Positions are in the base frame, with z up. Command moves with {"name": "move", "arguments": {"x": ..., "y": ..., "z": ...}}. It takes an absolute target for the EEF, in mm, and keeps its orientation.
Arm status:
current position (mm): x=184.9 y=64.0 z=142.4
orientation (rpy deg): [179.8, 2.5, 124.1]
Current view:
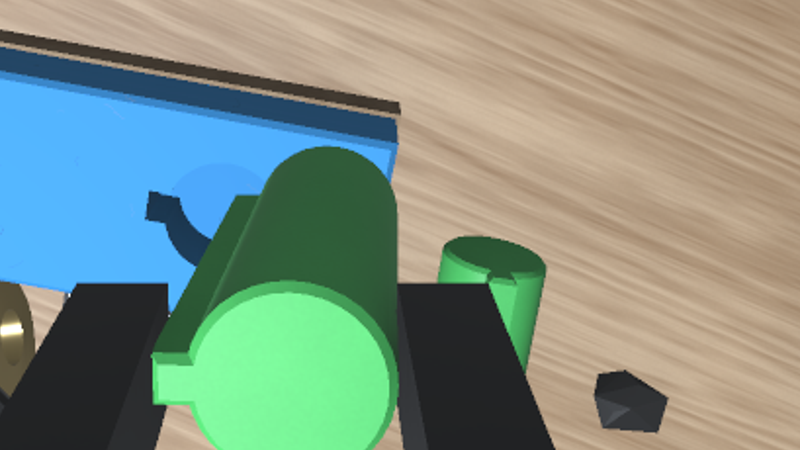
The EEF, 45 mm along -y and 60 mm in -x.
{"name": "move", "arguments": {"x": 124.9, "y": 19.0, "z": 142.4}}
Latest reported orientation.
[179.8, 2.5, 124.1]
